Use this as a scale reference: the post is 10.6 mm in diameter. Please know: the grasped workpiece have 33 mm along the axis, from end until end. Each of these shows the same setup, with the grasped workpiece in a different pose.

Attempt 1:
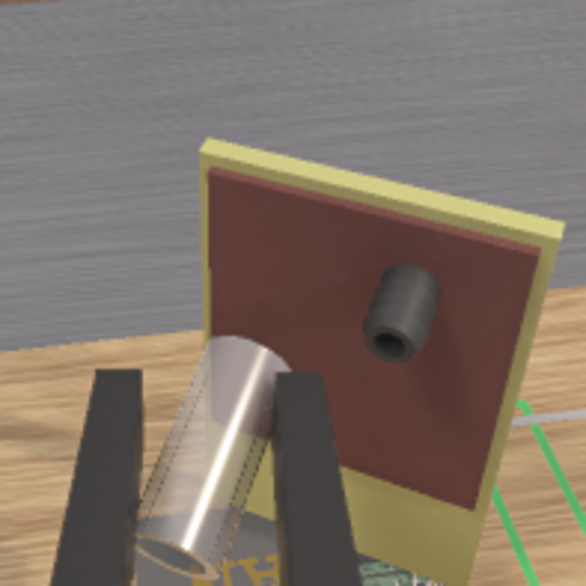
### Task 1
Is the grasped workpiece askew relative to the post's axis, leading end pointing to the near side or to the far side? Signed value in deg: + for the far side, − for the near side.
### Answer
-13.8

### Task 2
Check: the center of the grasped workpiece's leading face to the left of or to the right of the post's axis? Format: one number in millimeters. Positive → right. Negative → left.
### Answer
-19
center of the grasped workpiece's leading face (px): x=249, y=360

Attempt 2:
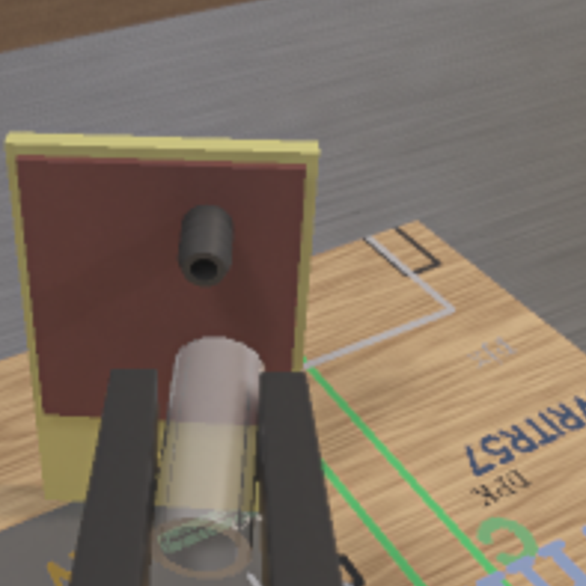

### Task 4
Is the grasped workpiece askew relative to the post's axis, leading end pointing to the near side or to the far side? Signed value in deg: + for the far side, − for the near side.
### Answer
-5.4

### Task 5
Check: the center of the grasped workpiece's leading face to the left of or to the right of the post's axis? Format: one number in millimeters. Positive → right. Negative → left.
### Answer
+4
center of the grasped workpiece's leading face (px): x=219, y=367

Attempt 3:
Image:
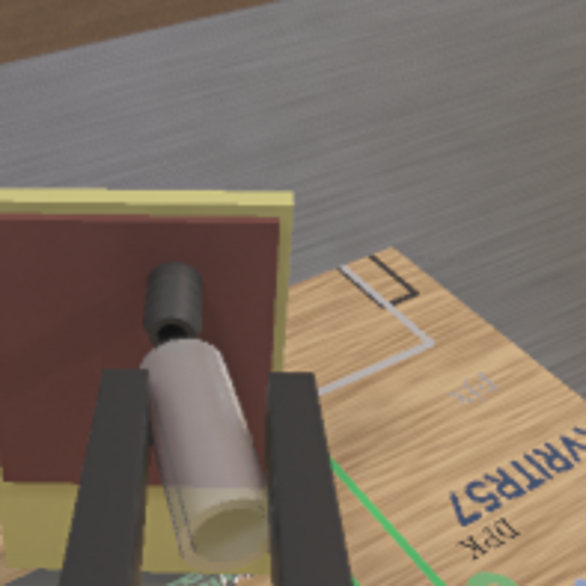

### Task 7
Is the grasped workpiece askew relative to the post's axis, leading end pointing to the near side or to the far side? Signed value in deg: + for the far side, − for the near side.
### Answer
+1.3

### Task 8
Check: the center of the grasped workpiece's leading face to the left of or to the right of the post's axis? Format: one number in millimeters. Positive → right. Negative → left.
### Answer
+2
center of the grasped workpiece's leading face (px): x=180, y=371

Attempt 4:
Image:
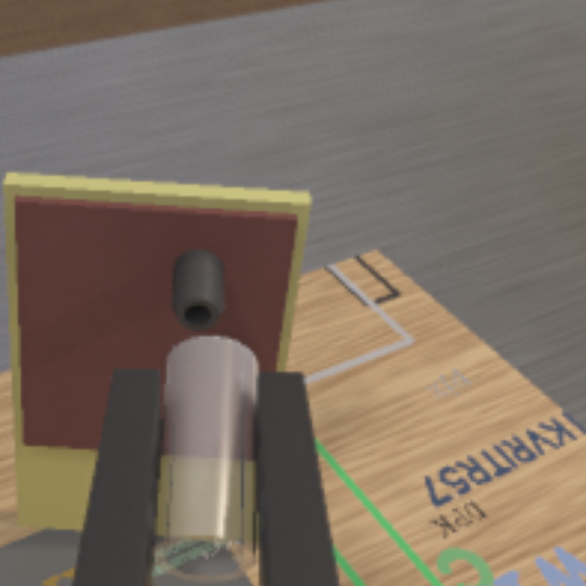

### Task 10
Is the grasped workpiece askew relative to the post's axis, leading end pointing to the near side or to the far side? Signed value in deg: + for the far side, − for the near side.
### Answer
-12.2

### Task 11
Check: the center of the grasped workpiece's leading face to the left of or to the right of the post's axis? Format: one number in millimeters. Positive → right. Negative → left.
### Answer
+3
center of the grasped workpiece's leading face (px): x=212, y=361

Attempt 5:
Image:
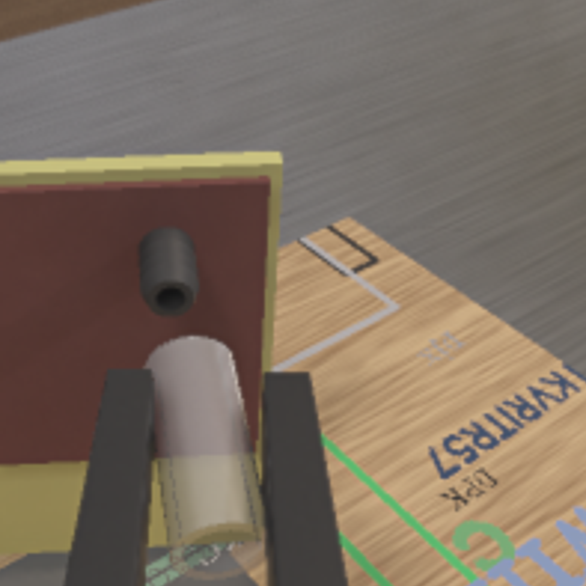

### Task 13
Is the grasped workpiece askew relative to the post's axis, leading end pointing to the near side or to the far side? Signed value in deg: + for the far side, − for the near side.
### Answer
-7.7

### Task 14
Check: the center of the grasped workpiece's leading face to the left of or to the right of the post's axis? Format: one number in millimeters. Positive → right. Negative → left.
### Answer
+2
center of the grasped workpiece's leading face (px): x=188, y=365

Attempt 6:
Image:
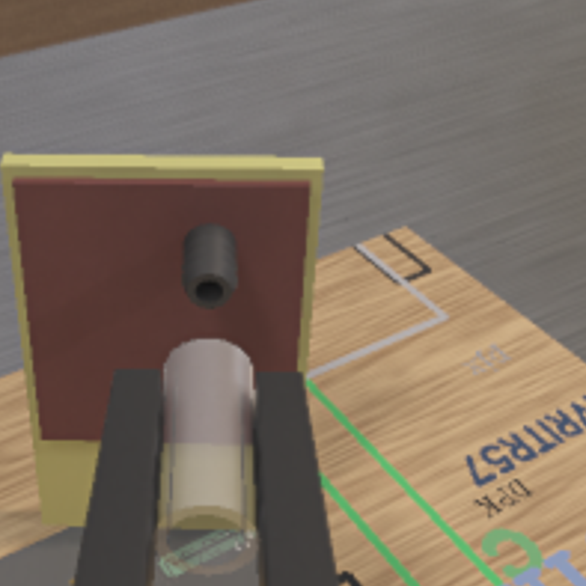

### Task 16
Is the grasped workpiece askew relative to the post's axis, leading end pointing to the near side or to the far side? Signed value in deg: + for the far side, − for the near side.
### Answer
0.0

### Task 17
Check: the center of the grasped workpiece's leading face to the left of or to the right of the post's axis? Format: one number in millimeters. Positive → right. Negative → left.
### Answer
0
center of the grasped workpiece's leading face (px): x=208, y=370

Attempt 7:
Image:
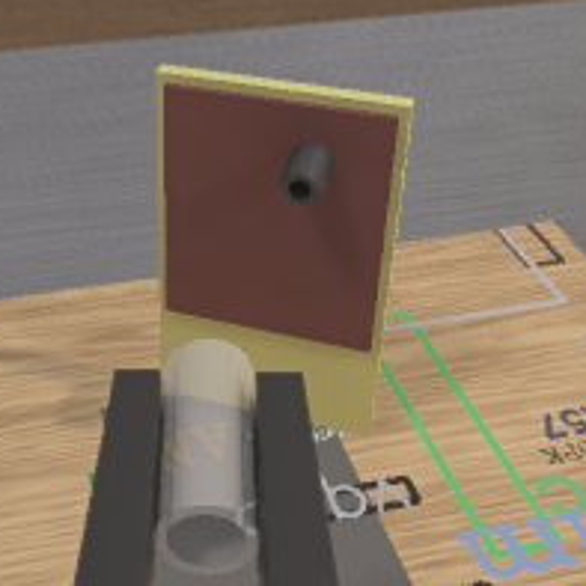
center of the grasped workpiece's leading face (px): x=208, y=370
